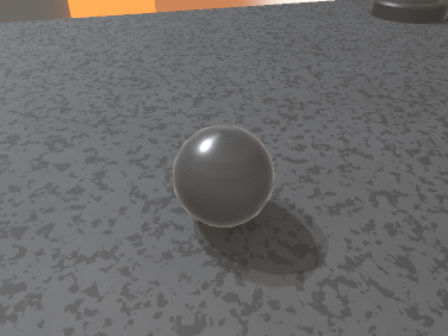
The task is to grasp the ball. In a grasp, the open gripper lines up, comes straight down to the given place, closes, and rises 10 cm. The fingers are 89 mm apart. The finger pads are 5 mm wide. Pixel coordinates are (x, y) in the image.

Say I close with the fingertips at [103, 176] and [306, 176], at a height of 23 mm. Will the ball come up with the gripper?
Yes
